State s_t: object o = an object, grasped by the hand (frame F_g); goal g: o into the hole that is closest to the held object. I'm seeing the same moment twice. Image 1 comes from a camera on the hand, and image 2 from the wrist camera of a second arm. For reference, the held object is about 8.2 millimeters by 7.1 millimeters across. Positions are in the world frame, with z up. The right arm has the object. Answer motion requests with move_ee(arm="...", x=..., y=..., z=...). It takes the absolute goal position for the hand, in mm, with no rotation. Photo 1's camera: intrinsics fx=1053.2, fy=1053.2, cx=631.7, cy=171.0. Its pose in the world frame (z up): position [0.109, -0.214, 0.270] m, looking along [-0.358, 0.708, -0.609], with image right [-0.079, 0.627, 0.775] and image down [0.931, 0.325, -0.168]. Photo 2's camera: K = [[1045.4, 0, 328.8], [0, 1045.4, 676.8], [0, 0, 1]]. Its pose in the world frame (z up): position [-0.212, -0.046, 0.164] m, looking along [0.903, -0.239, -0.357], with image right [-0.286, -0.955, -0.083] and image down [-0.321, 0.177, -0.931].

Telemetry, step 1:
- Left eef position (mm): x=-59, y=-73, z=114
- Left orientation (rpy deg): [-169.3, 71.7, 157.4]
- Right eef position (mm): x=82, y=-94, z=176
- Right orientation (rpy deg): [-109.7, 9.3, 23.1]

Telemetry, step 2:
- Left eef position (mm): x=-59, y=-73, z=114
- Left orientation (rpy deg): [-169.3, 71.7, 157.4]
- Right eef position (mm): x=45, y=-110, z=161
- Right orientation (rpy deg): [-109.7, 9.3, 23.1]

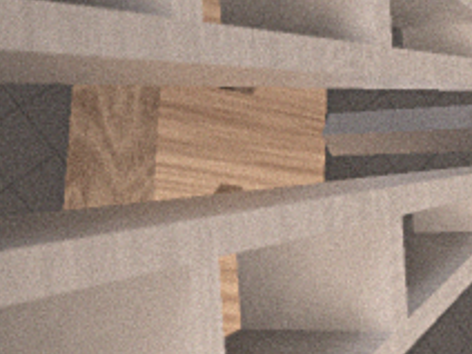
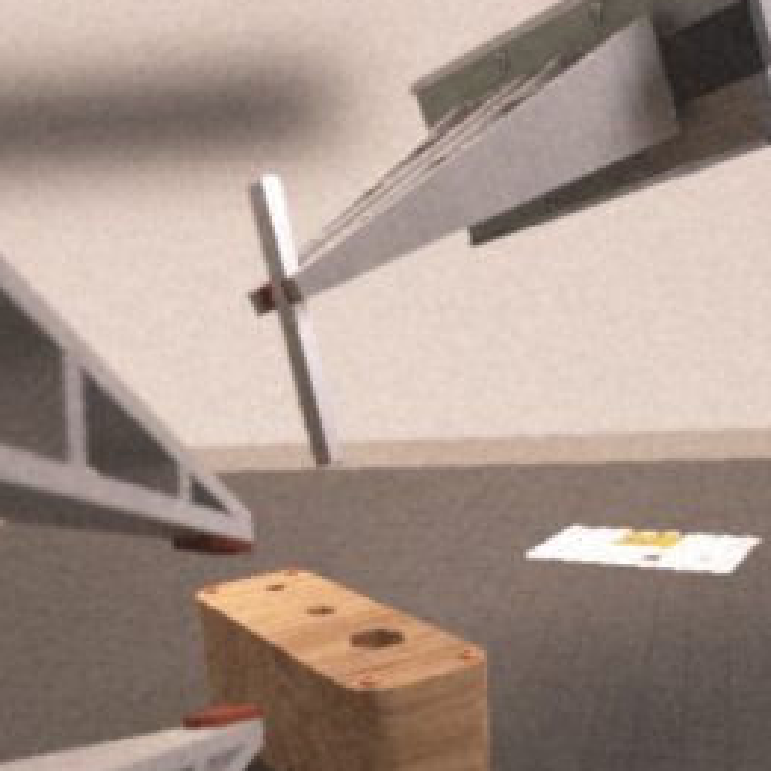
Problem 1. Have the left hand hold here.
move_ee(arm="left", x=-59, y=-73, z=114)
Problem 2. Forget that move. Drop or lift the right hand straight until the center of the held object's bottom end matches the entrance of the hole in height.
move_ee(arm="right", x=45, y=-110, z=122)
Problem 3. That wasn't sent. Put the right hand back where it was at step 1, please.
move_ee(arm="right", x=82, y=-94, z=176)
